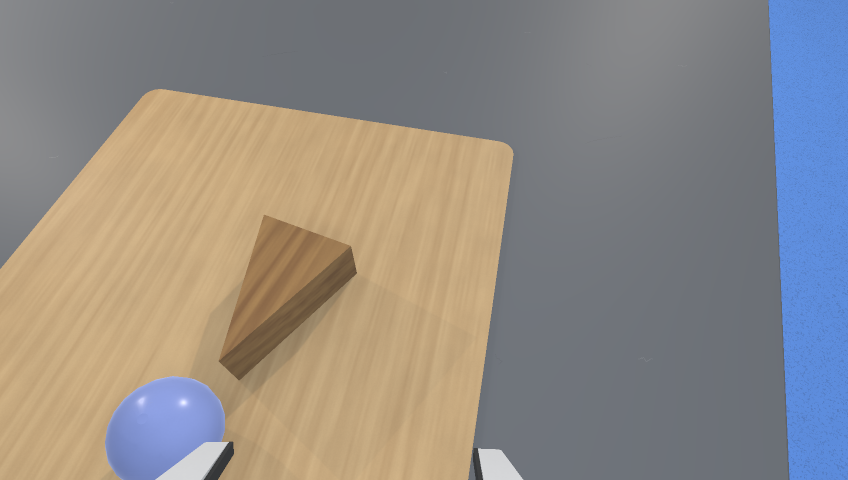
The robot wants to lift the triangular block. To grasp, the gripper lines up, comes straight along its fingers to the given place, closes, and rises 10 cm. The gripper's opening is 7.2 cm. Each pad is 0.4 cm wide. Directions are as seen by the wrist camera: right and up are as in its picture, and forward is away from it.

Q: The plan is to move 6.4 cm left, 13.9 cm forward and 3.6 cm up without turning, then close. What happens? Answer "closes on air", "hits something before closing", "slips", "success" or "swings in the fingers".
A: success
